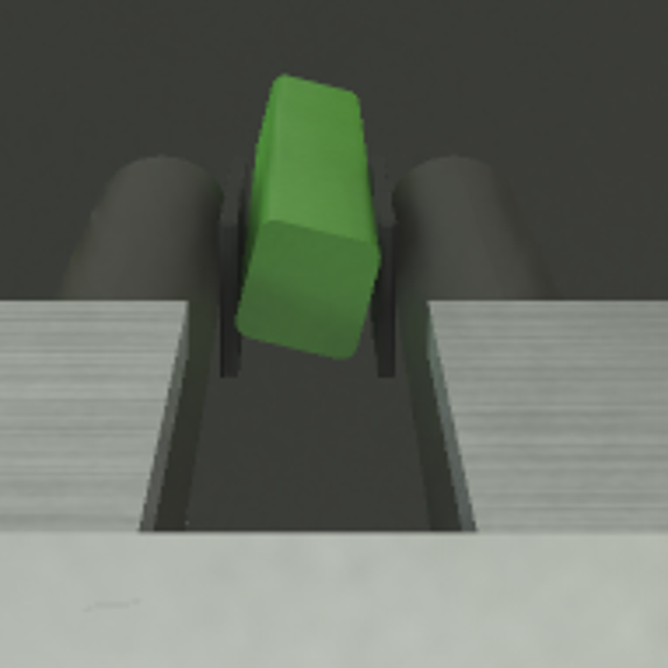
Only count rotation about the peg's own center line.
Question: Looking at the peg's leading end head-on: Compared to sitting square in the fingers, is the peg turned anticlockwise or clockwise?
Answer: Anticlockwise
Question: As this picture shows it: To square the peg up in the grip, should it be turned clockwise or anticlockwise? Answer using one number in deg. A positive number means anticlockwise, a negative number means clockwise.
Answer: 14
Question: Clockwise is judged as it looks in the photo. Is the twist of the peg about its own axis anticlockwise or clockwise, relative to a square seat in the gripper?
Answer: Clockwise
